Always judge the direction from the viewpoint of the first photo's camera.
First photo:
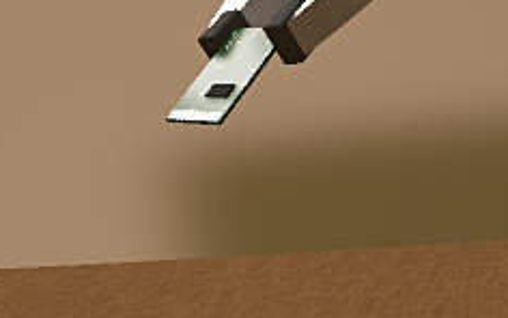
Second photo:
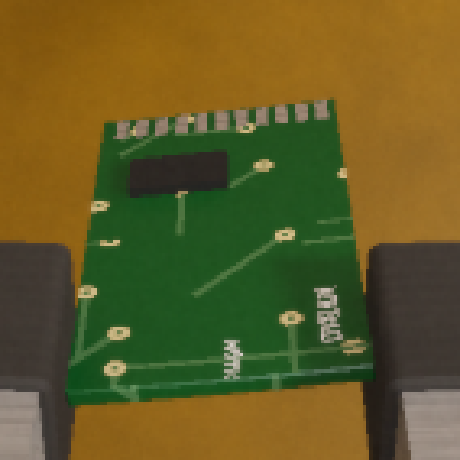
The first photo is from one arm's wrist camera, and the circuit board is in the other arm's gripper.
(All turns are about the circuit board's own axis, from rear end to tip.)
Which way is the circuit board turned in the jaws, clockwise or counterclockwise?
clockwise
